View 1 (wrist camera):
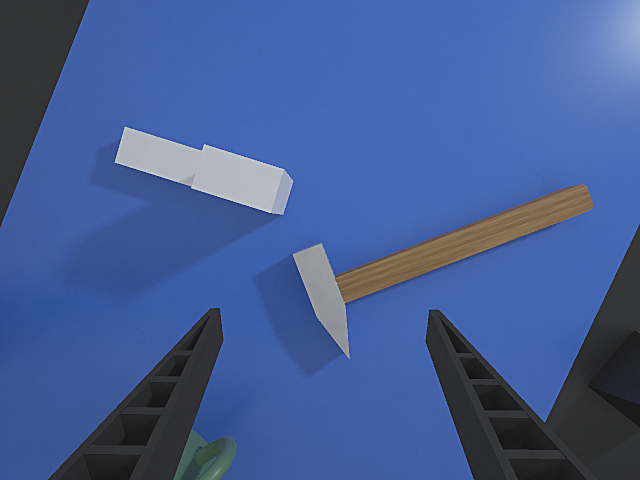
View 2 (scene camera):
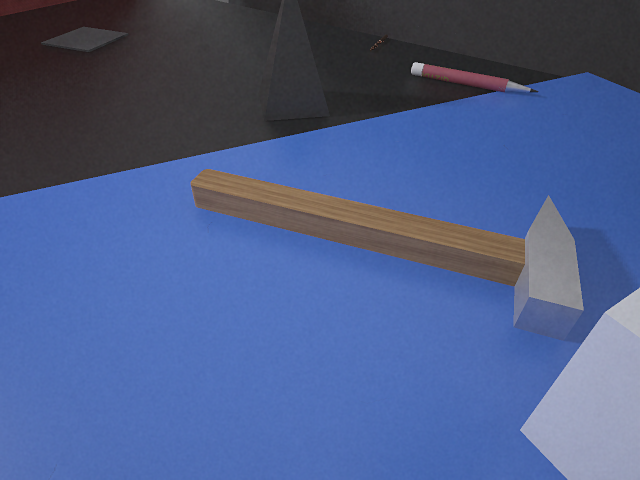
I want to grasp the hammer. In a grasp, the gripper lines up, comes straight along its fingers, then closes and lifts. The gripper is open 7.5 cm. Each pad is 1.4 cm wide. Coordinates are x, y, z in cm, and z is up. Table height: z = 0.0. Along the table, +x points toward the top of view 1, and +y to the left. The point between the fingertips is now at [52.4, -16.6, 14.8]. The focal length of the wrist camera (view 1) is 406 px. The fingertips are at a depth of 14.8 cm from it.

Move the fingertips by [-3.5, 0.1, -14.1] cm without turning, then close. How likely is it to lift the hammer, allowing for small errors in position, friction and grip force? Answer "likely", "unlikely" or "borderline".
likely

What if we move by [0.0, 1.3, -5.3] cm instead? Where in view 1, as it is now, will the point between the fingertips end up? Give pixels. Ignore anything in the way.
[298, 297]

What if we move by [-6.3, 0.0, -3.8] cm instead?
[324, 437]

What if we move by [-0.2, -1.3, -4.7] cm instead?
[351, 303]

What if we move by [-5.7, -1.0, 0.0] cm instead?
[351, 476]

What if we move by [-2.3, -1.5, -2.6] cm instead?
[359, 363]

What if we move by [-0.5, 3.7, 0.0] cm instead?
[224, 337]

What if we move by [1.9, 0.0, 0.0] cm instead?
[324, 273]
